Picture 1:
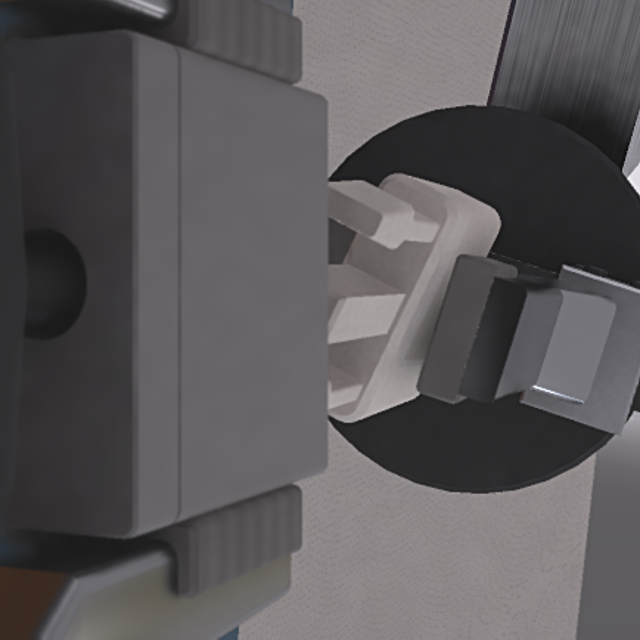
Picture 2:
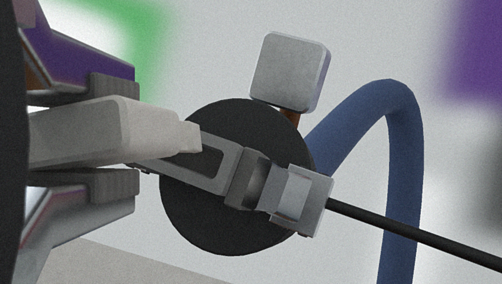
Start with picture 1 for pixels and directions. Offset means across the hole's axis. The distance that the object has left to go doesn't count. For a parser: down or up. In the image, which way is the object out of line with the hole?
down
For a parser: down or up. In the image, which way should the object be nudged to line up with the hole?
up
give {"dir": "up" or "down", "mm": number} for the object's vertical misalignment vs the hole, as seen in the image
{"dir": "down", "mm": 2.1}
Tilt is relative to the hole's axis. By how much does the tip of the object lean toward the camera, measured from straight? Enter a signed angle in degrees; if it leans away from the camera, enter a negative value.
8.2°
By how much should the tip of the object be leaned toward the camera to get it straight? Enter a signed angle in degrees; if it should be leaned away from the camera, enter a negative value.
-8.2°
